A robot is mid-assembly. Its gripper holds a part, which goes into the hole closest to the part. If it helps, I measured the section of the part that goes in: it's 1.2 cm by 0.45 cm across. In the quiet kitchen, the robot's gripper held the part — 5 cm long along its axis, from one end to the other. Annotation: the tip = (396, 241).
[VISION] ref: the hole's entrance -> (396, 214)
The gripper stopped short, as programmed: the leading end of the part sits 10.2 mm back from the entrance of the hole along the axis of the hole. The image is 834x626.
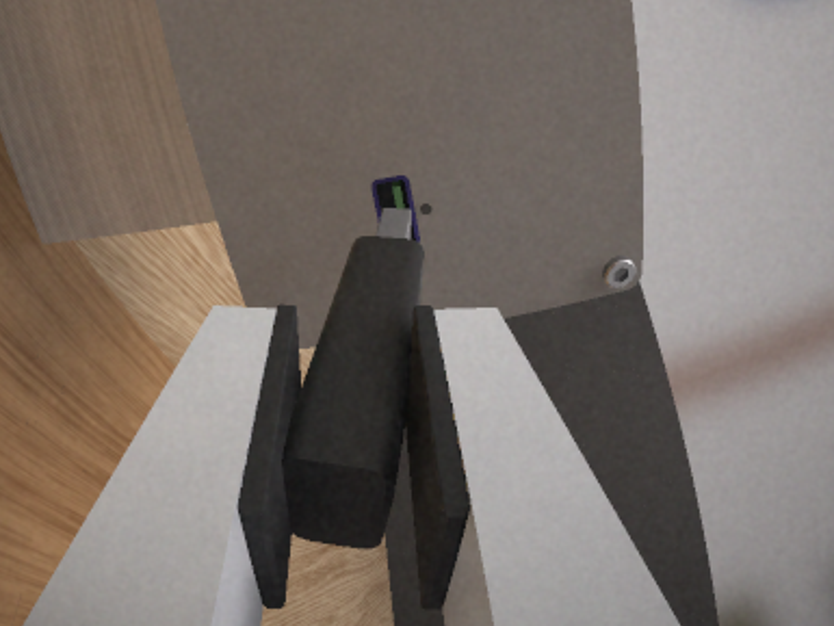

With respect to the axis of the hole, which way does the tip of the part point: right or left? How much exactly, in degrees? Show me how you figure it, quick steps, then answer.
Tip at (396, 241)
50 mm back along its center line: (333, 507)
If it were straight, that would be at (406, 504)
The difference has a component of 74.3 px left
At about 11.31 px/mm, that's 74.3 / 11.31 = 6.6 mm
Its rear end leans asin(6.6 / 50) = 8° that way, so its tip points right
=> Right, 8°
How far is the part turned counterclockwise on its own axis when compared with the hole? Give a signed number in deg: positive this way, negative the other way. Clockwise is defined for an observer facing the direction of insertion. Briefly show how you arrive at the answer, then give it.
Across its tip, its midline runs from (382, 239) to (410, 242)
Matched to the hole, that would run from (382, 242) to (410, 239)
So it's rolled about 12° clockwise
=> -12
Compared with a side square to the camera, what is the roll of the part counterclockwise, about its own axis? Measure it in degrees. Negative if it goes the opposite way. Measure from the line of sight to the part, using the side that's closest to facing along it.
8
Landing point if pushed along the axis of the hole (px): (394, 213)
